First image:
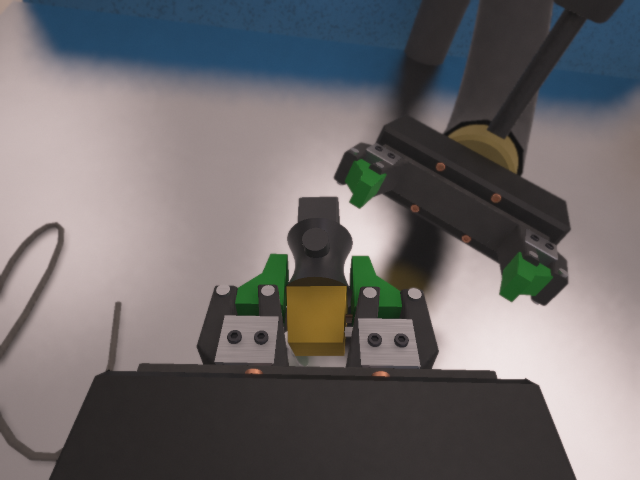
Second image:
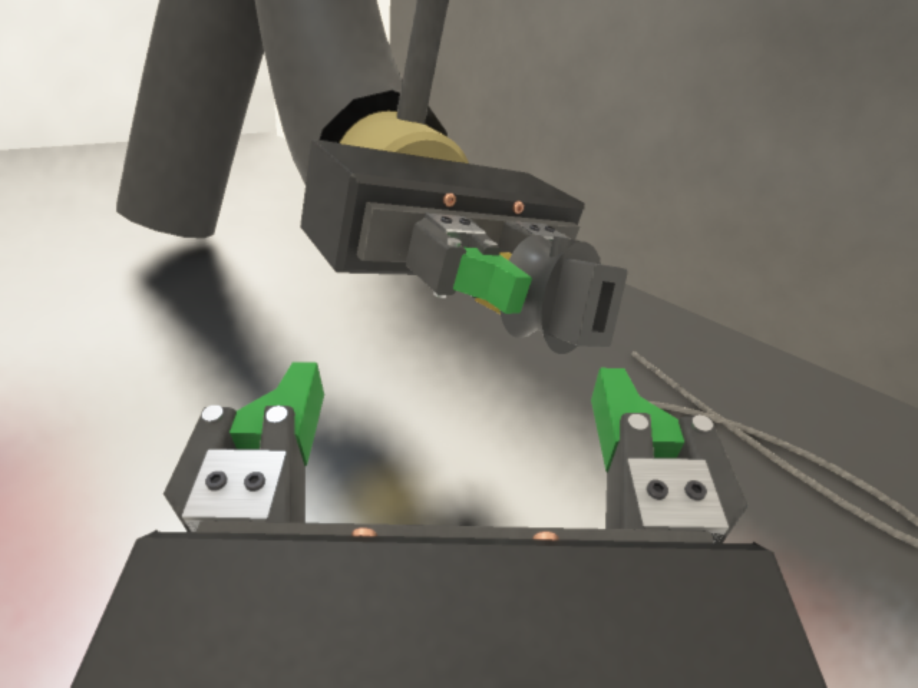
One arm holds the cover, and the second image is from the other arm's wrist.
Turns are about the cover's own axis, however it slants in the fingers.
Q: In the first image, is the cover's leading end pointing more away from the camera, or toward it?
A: away
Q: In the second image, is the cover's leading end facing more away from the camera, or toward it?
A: toward
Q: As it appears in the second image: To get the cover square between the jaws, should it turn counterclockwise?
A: yes
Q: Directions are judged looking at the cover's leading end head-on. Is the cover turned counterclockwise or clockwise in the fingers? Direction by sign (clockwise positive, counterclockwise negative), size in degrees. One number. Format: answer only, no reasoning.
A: 5
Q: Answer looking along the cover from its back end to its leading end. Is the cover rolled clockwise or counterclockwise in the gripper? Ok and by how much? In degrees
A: counterclockwise, 5 degrees
